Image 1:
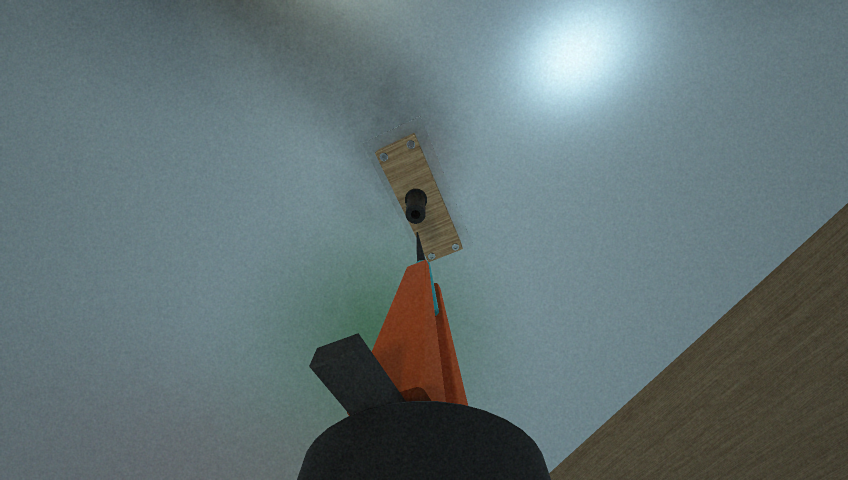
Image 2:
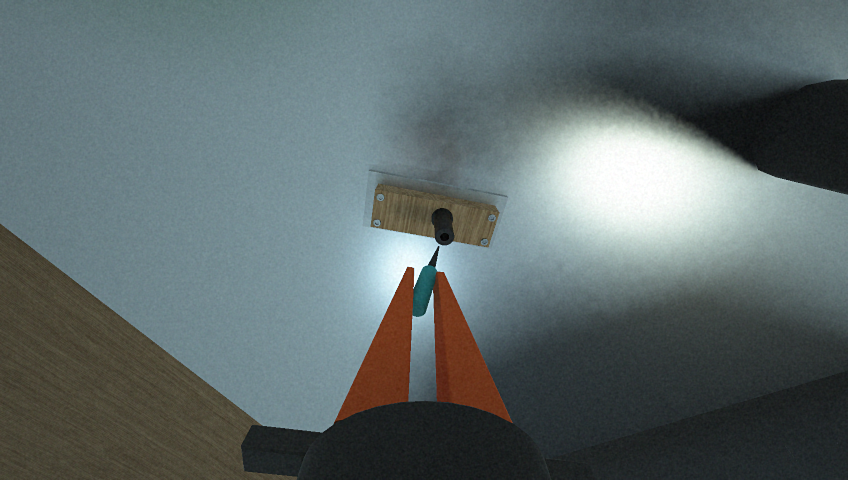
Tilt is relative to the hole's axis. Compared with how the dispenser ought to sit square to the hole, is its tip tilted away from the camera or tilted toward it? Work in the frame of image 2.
Away from the camera

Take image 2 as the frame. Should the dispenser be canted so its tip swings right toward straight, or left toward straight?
Left

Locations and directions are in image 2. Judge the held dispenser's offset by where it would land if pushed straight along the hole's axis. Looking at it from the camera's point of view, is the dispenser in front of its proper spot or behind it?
front

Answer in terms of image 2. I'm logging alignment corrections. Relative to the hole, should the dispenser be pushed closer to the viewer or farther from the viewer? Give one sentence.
It should be pushed farther from the viewer.

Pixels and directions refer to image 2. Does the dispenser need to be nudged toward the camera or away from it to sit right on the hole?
Away from it

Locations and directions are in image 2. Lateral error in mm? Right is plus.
-5 mm

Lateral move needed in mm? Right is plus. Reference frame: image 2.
5 mm

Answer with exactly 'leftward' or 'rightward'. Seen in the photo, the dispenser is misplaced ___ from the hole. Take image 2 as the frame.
leftward
